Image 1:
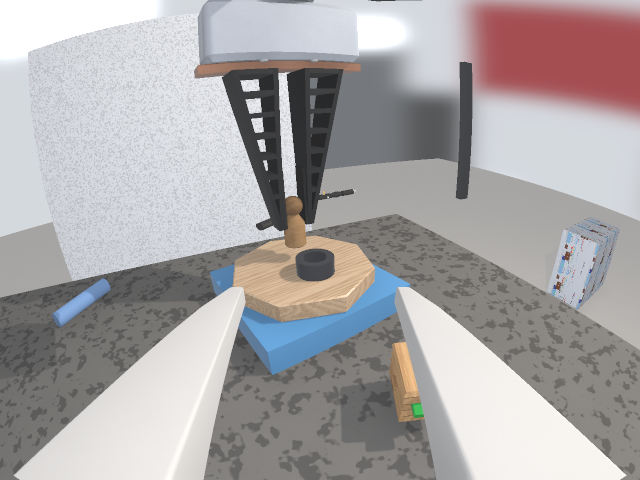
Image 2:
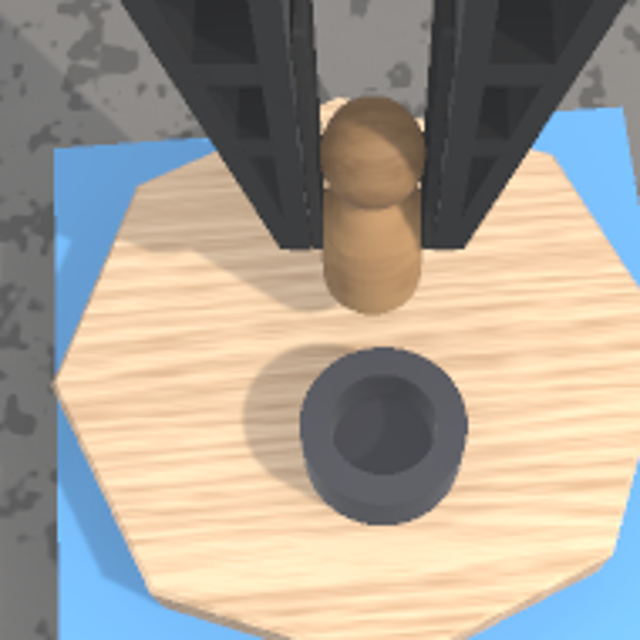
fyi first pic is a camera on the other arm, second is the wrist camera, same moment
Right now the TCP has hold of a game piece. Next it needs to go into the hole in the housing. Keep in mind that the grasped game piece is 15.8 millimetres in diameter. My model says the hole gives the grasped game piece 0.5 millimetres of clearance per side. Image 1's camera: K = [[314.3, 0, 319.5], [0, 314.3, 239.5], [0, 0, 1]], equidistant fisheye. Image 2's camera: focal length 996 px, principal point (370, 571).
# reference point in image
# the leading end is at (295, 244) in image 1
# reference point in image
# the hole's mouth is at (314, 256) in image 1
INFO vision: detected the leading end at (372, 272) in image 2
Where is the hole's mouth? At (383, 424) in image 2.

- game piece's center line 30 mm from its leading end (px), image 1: (292, 205)
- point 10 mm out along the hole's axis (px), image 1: (313, 243)
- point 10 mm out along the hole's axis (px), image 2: (384, 397)
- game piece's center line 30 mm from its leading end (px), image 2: (372, 151)
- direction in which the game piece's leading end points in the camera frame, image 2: [0.00, 0.24, 0.97]
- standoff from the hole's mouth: 0.02 cm
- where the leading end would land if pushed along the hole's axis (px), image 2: (372, 272)
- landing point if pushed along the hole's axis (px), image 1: (295, 244)
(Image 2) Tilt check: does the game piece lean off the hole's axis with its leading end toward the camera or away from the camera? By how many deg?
0°
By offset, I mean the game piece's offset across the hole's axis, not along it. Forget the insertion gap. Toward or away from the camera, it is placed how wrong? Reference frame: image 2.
Too far away from the camera
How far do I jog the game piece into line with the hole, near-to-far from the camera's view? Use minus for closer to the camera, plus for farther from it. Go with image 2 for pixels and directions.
-26.3 mm
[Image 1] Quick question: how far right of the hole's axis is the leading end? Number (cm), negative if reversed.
-1.26
